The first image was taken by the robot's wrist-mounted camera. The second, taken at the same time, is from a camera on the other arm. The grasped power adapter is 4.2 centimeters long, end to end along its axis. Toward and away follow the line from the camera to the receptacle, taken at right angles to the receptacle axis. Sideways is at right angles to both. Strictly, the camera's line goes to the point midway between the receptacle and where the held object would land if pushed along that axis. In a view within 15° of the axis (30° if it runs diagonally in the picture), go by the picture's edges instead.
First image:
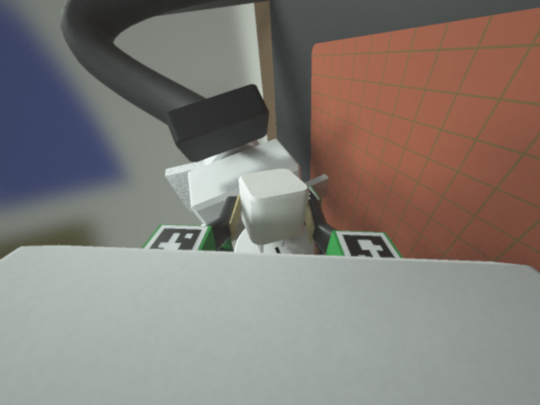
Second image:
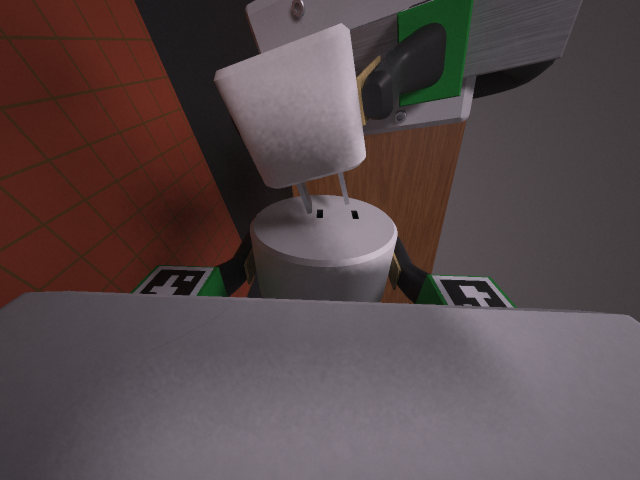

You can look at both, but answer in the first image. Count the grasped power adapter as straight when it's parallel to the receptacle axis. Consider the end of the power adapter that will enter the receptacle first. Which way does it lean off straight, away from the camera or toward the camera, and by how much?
Toward the camera, 12°
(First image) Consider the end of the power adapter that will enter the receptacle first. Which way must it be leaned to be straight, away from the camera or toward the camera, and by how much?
Away from the camera, 12°
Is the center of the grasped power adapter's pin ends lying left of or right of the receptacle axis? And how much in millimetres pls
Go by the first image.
right, 3.6 mm
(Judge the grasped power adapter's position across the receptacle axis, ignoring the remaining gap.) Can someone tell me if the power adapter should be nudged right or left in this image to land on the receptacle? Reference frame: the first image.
It should be nudged left.
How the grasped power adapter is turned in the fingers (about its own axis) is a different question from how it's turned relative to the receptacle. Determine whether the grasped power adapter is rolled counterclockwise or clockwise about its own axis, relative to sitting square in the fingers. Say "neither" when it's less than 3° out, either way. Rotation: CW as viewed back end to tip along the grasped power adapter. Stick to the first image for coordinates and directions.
counterclockwise
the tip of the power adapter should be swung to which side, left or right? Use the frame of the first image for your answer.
right
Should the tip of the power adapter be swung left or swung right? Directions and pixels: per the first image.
It should be swung right.
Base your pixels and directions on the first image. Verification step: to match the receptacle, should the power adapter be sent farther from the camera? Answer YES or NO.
NO
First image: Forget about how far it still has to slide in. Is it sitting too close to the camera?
No
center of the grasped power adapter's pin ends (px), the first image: (270, 246)
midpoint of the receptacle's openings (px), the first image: (268, 256)
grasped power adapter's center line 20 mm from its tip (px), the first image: (271, 219)
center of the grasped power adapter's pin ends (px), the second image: (328, 204)
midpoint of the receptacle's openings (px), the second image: (337, 214)
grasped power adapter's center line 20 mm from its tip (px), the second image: (310, 146)
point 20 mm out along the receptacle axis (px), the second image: (341, 156)
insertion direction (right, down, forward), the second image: [-0.02, 0.85, 0.53]
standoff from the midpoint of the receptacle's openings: 4.9 mm
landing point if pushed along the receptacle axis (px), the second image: (327, 217)
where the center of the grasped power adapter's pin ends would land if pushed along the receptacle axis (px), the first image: (272, 249)
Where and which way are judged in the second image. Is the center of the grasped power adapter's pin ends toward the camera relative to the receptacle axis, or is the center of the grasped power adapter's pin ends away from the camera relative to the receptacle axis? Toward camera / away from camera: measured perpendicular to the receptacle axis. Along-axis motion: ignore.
toward
